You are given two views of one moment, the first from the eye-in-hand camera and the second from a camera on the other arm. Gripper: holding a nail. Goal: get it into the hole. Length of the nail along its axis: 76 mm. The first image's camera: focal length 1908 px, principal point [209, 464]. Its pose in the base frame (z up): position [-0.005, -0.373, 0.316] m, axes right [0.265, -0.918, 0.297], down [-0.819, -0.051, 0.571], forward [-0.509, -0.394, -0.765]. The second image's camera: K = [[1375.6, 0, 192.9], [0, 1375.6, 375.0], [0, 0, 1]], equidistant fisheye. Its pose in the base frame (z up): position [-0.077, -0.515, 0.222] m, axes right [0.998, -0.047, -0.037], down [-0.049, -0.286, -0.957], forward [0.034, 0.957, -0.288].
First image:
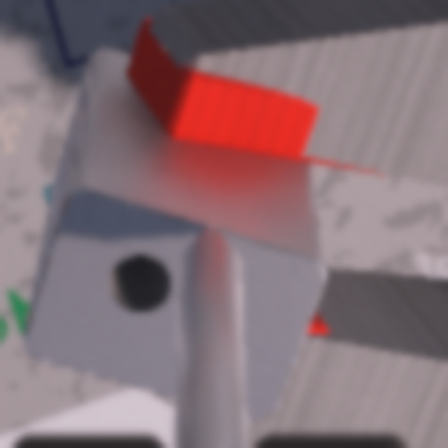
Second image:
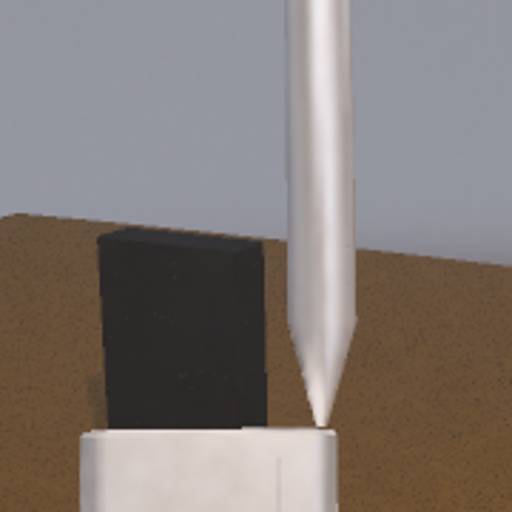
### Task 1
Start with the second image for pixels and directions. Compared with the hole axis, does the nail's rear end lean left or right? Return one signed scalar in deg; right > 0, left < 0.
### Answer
+1

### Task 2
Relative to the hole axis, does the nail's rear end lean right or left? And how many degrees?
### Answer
right, 1°

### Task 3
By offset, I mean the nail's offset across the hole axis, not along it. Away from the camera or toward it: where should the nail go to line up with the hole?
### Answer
Away from it

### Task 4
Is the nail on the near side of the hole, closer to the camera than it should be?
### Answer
Yes
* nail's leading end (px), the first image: [210, 230]
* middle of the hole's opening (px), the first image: [140, 283]
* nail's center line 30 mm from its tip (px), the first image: [210, 409]
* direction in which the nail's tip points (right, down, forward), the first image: [0.00, -0.48, 0.88]
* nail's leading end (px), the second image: [322, 426]
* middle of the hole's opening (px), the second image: [229, 429]
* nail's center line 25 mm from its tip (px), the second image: [318, 53]
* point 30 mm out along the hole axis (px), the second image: [224, 2]
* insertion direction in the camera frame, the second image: [0.01, 1.00, -0.03]
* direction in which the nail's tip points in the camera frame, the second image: [0.00, 1.00, -0.04]
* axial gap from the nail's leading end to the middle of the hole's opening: 0 mm
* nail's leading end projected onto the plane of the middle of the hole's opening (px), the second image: [322, 428]
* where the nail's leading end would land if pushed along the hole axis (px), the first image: [210, 229]
